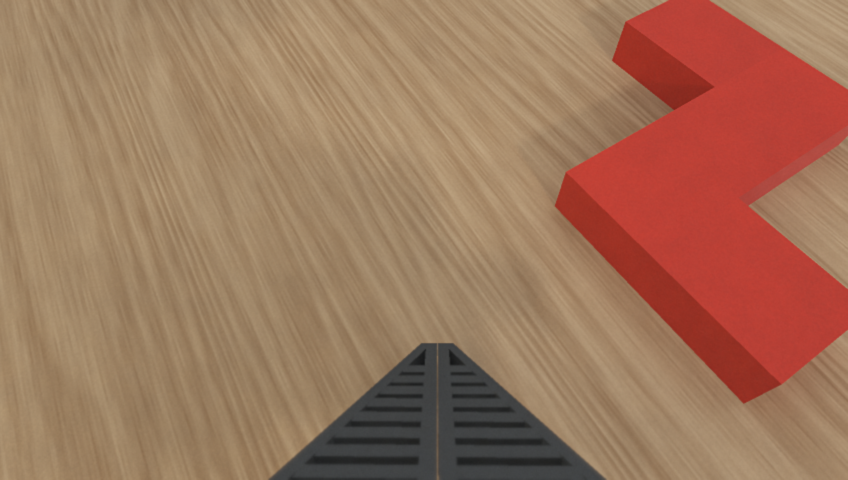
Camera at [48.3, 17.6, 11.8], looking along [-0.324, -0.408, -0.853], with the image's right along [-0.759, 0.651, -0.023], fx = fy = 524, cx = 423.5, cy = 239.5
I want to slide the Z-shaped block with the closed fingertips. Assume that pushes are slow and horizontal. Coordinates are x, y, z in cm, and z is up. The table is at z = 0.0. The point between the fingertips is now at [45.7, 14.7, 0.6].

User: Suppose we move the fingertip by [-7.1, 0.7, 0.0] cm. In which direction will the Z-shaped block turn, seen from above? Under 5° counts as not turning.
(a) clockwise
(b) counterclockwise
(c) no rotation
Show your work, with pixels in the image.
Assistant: The push goes from [437, 354] to [658, 201].
In the image, it goes mostly right.
The center of mass is at [712, 157]. Projected to the push's height, it's at [709, 161].
The push's line passes through the center of mass.
Pushing right, through the center of mass, slides it with almost no turn.
Answer: c
